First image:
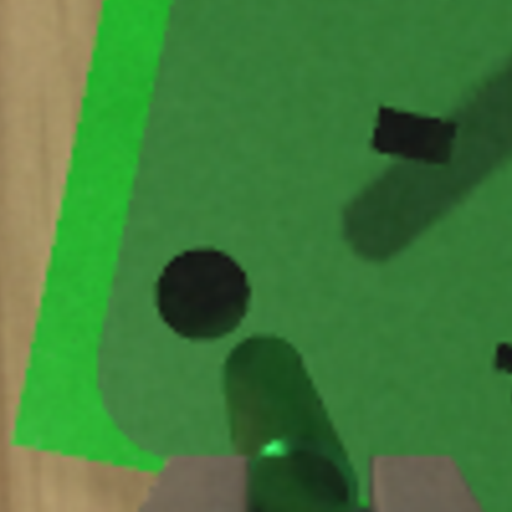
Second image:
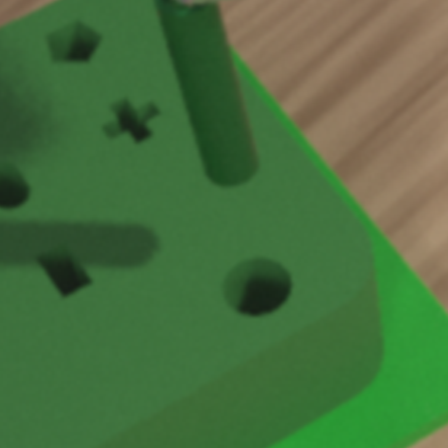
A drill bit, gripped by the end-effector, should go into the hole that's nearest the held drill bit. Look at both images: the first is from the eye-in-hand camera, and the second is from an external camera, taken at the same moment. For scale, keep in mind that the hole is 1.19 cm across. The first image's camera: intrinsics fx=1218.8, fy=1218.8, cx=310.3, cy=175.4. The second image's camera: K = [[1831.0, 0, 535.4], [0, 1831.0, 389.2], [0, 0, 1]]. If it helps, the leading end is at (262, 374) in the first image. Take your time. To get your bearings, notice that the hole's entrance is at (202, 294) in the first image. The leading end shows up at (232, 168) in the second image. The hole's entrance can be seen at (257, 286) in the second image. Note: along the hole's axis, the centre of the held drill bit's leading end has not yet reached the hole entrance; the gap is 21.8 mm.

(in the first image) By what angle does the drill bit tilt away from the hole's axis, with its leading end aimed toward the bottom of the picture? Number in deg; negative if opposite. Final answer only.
0.2

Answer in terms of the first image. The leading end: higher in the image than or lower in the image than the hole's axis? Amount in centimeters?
0.50 cm lower

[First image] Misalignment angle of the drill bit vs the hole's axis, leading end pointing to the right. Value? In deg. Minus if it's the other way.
-3.2

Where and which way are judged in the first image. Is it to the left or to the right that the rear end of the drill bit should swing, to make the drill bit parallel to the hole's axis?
left
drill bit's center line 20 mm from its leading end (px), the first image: (278, 423)
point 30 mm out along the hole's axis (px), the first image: (192, 344)
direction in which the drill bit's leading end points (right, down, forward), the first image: [-0.11, -0.07, 0.99]
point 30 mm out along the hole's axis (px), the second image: (233, 181)
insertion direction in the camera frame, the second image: [-0.01, 0.50, 0.87]
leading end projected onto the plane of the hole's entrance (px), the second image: (249, 244)
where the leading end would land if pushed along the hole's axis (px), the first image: (260, 333)

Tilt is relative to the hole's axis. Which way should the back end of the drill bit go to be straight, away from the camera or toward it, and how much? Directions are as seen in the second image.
Toward the camera, 2.6 degrees.
